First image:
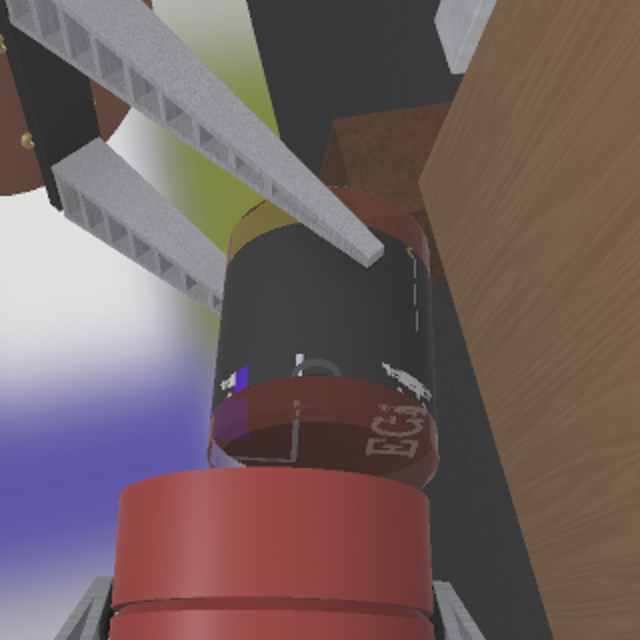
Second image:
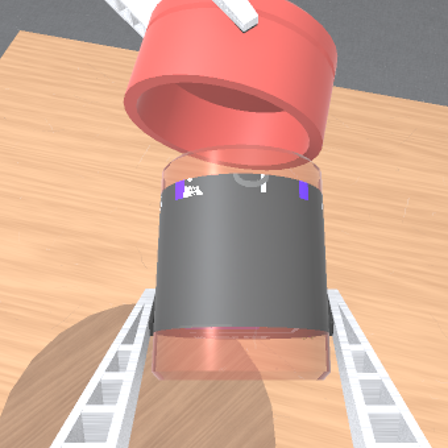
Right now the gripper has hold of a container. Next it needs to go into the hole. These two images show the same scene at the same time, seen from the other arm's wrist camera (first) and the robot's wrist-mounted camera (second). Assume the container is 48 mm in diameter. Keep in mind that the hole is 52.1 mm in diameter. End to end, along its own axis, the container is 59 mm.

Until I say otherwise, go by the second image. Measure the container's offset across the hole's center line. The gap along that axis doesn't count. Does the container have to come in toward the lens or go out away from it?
in
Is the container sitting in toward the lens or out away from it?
out
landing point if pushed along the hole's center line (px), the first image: (321, 511)
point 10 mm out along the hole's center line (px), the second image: (214, 159)
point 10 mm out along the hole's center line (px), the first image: (274, 453)
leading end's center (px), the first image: (321, 472)
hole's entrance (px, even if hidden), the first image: (273, 503)
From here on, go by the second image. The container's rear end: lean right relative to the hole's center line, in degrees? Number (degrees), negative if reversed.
12
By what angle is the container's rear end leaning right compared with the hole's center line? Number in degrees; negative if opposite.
12
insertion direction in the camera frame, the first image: [-0.02, 0.94, -0.35]
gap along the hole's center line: 8 mm
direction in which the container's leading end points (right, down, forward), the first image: [-0.06, 0.84, -0.54]
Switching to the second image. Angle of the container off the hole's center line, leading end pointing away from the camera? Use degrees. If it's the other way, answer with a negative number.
-1
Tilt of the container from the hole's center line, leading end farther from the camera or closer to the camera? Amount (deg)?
1° closer
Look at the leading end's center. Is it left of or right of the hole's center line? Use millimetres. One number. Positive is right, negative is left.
9
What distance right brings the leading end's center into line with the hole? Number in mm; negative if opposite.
-9
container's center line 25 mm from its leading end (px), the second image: (241, 252)
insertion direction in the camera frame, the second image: [0.21, -0.90, 0.39]
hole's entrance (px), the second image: (222, 128)
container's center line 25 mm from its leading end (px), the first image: (324, 369)
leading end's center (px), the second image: (241, 170)
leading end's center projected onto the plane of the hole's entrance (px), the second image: (247, 146)
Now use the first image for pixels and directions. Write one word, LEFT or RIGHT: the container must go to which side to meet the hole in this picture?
LEFT
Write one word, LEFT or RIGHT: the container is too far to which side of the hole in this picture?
RIGHT
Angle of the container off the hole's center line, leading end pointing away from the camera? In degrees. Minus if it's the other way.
-12
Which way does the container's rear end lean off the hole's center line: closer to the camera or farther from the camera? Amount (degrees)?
12° farther
